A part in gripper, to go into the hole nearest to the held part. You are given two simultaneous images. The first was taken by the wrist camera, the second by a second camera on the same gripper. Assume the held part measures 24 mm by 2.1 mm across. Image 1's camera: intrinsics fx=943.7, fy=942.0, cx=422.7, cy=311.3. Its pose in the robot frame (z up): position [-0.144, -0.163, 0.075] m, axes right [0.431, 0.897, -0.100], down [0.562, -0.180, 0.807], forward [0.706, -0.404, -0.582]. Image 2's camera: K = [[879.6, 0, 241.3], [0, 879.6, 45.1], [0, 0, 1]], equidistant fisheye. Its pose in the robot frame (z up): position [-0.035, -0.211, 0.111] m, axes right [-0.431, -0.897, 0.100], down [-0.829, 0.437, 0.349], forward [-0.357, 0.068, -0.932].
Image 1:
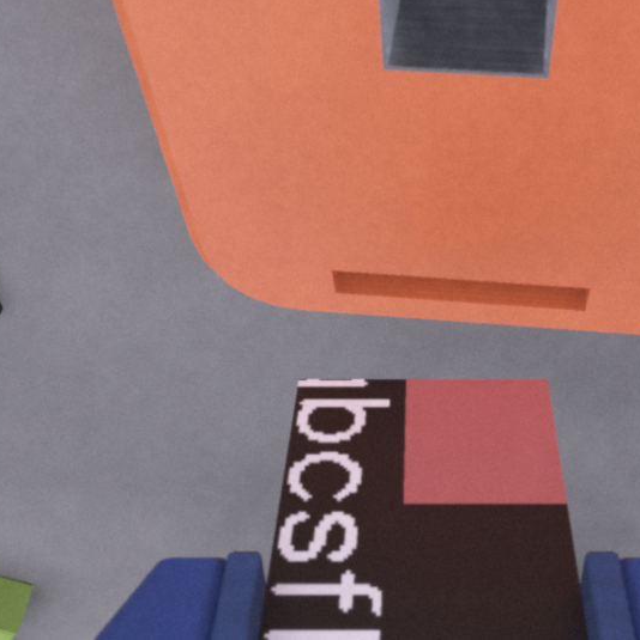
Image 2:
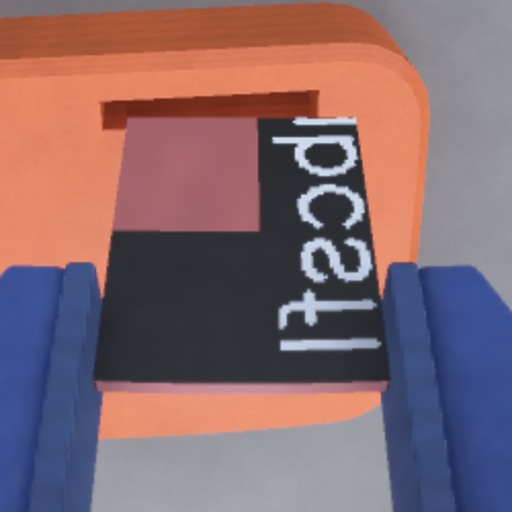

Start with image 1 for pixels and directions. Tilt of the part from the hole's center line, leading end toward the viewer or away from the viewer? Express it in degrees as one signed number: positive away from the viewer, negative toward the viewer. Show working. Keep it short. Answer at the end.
If it were straight, the part would be seen about 59° from end-on
It's seen about 42° from end-on
Its back end leans 59 - 42 = 17° toward the viewer, so its leading end points away from the viewer
Answer: 17

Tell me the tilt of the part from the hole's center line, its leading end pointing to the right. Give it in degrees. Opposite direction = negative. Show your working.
Leading end at (423, 385)
20 mm back along its center line: (423, 552)
If it were straight, that would be at (399, 586)
The difference has a component of 20.0 px to the right
At about 12.09 px/mm, that's 20.0 / 12.09 = 1.7 mm
Its back end leans asin(1.7 / 20) = 5° that way, so its leading end points to the left
Answer: -5

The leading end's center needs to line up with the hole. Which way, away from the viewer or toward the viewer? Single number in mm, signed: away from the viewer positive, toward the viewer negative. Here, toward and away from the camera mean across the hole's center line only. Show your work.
Image 1: leading end at (423, 385), hole at (459, 290)
Image 2: leading end at (241, 123), hole at (210, 110)
Let g be the gap along the axis, d the offset away from image 1's camera, and s the offset to the right in image 1
s ≈ -2.6 mm
In image 1 it looks 9.6 mm out along the axis: 0.8 g + 0.6 d + 0.01 s = 9.6
In image 2 it looks 1.9 mm out along the axis: 0.42 g - 0.89 d - 0.16 s = 1.9
Solving: g = 9.8 mm, d = 3.0 mm
Answer: -3.0
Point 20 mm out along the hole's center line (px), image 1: (441, 470)
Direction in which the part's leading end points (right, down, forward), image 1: [0.00, -0.61, 0.79]
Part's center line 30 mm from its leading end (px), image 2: (241, 368)
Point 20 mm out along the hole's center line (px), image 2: (224, 196)
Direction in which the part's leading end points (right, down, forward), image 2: [0.00, -0.61, 0.79]
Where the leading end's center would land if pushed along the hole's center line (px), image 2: (233, 87)
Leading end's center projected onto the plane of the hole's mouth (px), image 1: (432, 305)

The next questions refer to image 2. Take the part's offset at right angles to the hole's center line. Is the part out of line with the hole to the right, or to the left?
right

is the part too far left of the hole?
no
